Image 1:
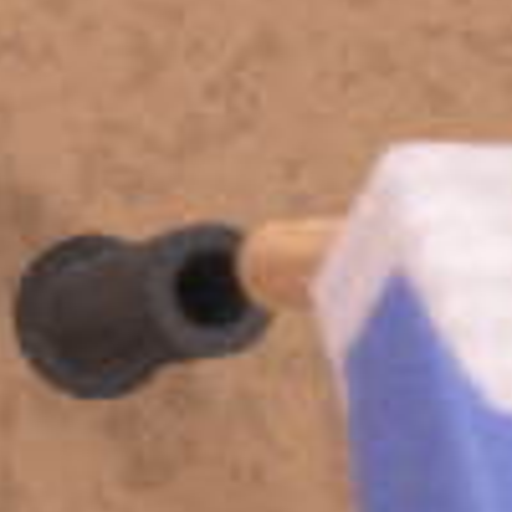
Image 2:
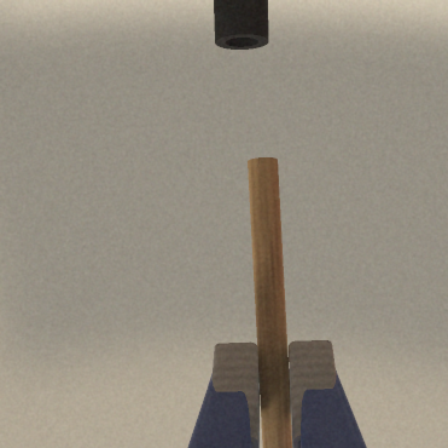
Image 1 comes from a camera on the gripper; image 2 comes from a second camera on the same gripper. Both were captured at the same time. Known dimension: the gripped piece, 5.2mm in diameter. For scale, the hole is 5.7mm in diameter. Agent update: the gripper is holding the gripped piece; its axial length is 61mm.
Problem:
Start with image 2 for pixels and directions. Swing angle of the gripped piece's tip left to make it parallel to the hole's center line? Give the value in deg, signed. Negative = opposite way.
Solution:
-1

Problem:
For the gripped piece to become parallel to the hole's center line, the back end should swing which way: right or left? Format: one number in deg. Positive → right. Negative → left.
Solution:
-1

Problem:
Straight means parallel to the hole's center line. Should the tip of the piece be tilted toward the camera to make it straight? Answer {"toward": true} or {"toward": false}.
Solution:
{"toward": true}

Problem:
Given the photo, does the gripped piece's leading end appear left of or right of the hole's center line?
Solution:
right

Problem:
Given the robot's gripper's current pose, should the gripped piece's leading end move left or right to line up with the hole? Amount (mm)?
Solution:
2.9 mm left
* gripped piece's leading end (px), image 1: (281, 267)
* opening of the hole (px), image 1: (213, 289)
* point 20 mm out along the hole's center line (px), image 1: (328, 262)
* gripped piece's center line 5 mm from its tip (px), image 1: (311, 266)
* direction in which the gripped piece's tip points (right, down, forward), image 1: [-0.09, 0.11, 0.99]
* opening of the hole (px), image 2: (242, 42)
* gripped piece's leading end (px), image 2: (262, 160)
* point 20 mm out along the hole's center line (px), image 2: (245, 161)
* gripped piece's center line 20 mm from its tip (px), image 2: (268, 276)
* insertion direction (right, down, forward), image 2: [-0.03, -1.00, -0.08]
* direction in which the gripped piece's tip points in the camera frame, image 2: [-0.05, -1.00, -0.01]
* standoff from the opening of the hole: 20.0 mm
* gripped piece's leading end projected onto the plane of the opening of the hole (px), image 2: (259, 41)
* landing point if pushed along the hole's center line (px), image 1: (172, 293)
